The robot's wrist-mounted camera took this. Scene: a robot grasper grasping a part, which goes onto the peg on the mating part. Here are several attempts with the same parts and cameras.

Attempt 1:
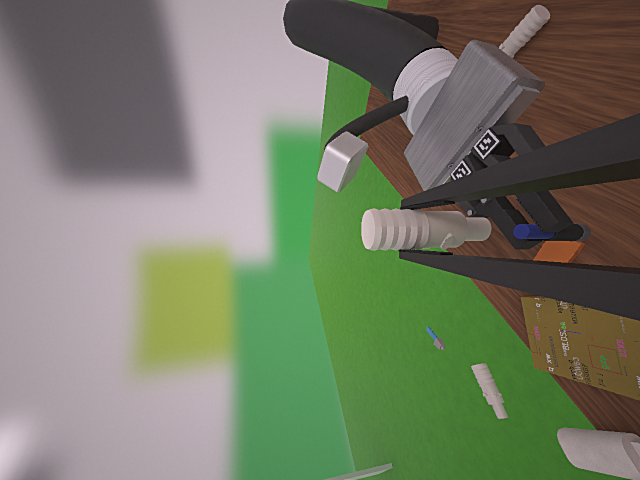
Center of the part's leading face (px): (481, 229)
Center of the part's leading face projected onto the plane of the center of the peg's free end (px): (518, 230)
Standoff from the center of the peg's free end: 30.0 mm

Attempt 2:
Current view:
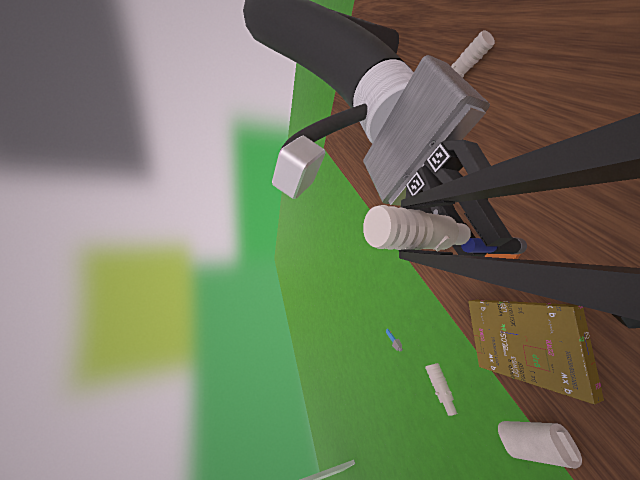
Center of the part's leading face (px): (460, 234)
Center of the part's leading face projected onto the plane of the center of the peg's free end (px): (460, 234)
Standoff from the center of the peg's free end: 0.7 mm

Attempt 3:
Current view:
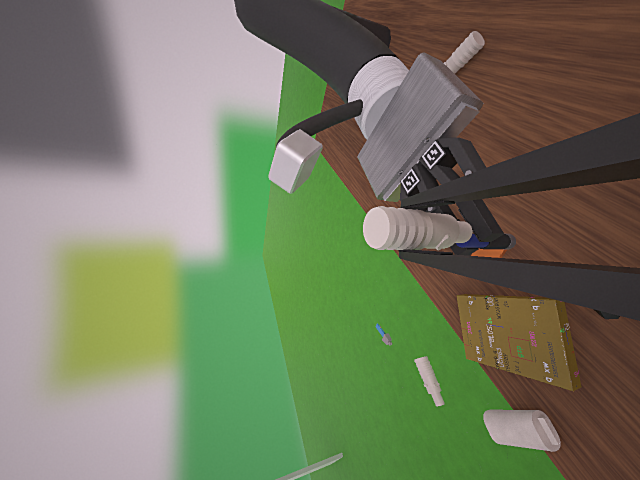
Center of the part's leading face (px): (461, 232)
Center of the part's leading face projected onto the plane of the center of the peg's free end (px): (463, 232)
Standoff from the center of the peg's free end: 1.5 mm

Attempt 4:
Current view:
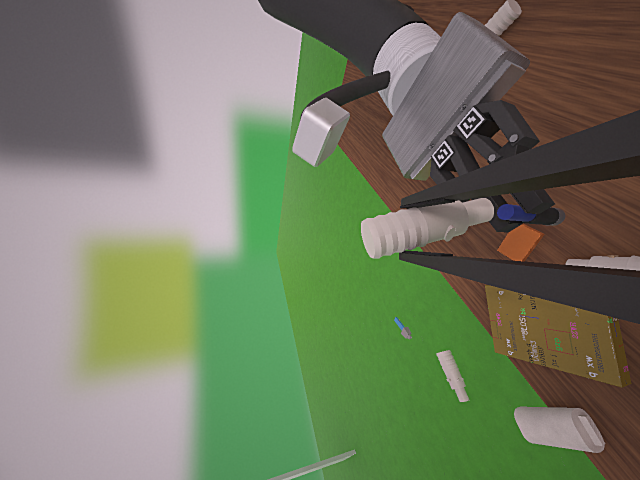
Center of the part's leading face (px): (484, 209)
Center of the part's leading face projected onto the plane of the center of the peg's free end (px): (502, 211)
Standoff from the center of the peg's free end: 17.1 mm

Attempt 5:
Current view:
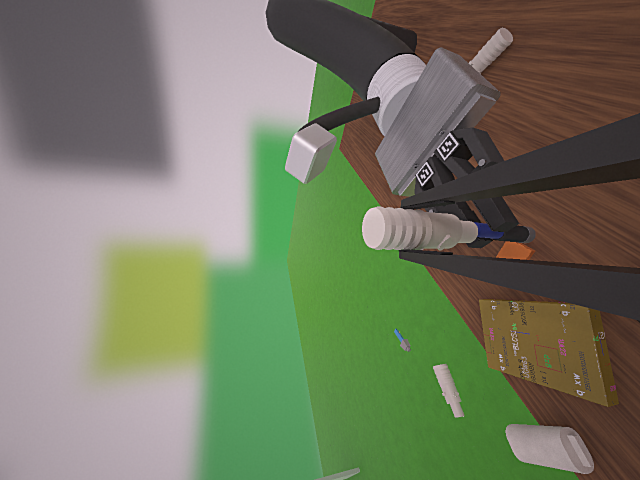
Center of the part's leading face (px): (467, 232)
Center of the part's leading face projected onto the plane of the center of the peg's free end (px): (474, 232)
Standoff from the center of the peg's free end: 6.1 mm

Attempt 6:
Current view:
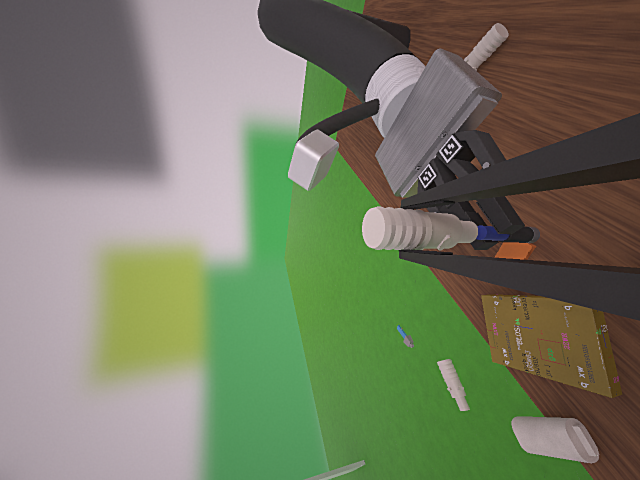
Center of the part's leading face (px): (467, 232)
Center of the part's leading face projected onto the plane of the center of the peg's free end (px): (479, 232)
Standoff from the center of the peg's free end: 11.3 mm
